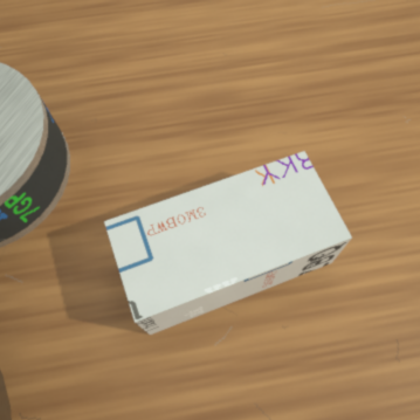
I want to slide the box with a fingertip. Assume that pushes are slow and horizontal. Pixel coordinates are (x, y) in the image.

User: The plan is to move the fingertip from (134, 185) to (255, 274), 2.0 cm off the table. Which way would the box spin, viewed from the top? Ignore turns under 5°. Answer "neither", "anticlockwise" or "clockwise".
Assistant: anticlockwise
